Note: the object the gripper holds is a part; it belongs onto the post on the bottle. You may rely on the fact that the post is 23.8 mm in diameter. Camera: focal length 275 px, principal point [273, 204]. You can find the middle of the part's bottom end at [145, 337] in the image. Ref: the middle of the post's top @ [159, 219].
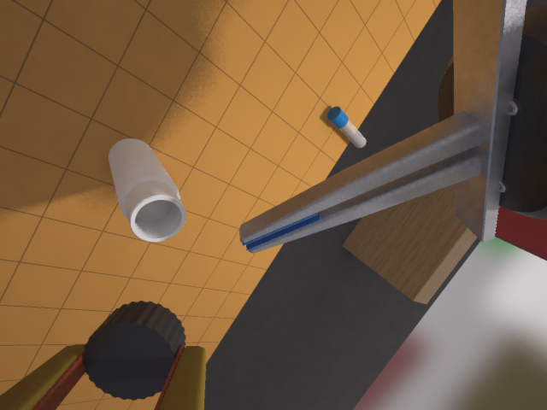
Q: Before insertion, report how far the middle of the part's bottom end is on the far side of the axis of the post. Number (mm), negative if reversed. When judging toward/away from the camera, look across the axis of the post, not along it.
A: 21.1
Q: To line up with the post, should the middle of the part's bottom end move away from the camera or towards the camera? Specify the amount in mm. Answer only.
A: Towards, 21.1 mm
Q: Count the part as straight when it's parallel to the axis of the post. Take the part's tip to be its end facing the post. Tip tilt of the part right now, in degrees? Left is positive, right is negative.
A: -27°
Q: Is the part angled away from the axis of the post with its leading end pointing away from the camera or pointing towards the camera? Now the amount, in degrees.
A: Away, 21 degrees
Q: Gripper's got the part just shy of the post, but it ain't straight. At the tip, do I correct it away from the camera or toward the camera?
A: Toward
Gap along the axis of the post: 38.8 mm
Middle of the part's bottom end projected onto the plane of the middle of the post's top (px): [130, 269]
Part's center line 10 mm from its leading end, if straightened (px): [150, 361]
